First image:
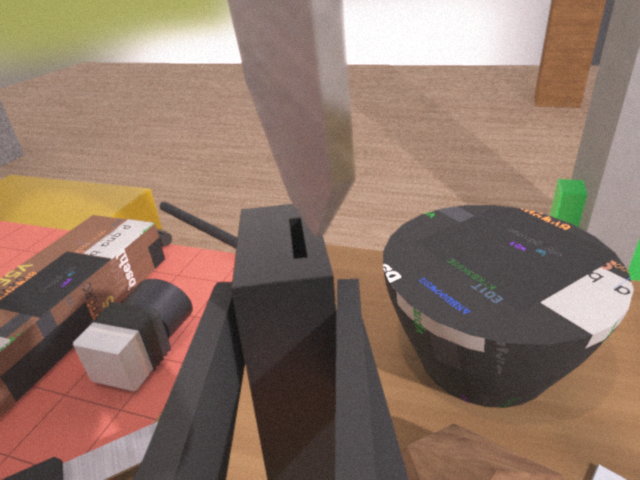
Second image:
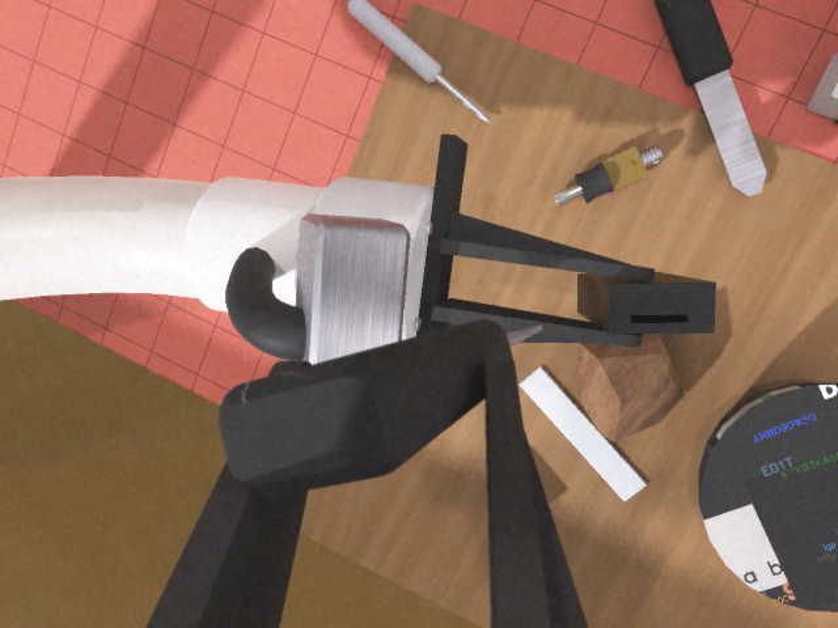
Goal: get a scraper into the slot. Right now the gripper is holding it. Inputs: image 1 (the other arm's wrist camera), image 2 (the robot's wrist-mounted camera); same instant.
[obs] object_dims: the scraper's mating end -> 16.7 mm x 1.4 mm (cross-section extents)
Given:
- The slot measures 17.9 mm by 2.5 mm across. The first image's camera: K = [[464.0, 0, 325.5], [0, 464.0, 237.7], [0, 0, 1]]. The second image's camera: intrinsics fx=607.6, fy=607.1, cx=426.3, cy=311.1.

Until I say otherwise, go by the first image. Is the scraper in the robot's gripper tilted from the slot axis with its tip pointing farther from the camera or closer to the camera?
farther
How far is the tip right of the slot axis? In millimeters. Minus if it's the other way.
1.1
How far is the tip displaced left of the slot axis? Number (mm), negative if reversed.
-1.1
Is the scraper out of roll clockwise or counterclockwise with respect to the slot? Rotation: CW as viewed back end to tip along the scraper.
counterclockwise
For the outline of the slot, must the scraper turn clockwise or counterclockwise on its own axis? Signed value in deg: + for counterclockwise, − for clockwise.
-16
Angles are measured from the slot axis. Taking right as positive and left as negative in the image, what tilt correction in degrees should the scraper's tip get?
-3°
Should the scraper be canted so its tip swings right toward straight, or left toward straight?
Left
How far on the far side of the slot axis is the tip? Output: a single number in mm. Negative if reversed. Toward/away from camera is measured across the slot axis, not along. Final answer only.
-46.9
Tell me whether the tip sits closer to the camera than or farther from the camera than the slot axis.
closer
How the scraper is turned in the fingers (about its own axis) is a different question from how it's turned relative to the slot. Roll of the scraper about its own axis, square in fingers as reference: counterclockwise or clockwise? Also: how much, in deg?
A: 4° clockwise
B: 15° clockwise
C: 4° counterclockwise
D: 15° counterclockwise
D
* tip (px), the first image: x=305, y=214
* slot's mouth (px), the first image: x=297, y=236
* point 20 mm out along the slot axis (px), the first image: x=286, y=132
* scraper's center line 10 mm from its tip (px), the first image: x=285, y=92
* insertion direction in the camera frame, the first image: [0.07, 0.90, 0.44]
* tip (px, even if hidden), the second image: x=518, y=331
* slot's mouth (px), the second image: x=659, y=318
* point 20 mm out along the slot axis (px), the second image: x=680, y=328
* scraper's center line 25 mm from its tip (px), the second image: x=499, y=340
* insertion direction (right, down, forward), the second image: [0.07, -0.12, 0.99]
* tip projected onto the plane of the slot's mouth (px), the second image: x=512, y=320
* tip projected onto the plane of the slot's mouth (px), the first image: x=327, y=435
